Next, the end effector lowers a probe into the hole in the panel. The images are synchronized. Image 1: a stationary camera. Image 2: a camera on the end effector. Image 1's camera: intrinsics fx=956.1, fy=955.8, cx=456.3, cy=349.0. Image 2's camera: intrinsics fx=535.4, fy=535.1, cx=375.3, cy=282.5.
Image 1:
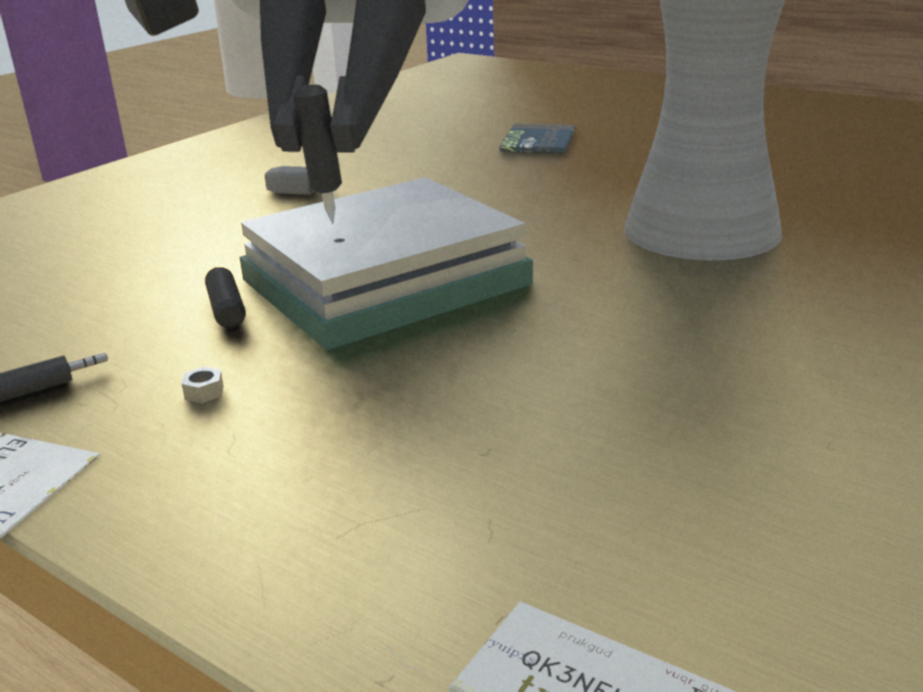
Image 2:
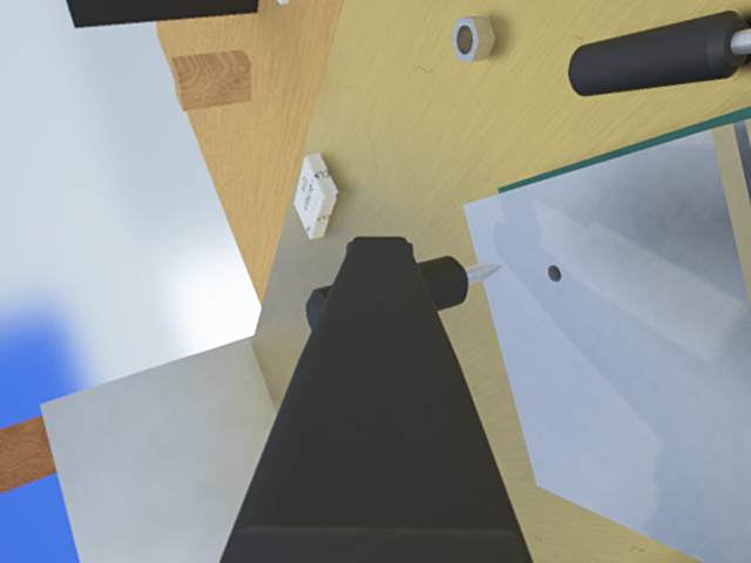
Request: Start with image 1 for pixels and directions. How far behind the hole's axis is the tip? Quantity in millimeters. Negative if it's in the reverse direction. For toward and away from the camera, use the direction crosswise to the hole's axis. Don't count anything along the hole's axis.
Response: -8

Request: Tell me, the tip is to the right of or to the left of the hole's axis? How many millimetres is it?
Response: left, 2 mm

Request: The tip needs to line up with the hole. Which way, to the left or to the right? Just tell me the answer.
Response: right

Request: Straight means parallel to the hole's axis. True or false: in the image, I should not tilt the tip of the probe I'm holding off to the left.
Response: False

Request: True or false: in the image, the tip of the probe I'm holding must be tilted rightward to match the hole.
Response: False

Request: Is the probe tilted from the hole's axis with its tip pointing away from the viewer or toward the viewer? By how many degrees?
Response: toward, 1 degree
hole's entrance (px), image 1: (339, 240)
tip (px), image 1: (332, 224)
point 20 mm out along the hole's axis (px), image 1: (334, 193)
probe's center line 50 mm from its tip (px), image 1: (310, 95)
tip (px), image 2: (501, 266)
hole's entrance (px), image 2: (554, 273)
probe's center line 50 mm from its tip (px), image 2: (326, 315)
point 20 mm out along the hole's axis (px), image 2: (492, 296)
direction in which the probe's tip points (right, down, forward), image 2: [0.87, -0.23, 0.43]
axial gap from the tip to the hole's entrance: 10 mm
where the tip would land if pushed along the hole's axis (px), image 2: (531, 256)
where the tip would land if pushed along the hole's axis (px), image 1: (335, 248)

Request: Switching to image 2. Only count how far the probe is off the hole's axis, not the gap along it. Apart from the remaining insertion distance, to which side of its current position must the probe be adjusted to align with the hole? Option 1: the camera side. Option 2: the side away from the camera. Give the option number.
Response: 1

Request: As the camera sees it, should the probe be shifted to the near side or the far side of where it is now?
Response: the near side
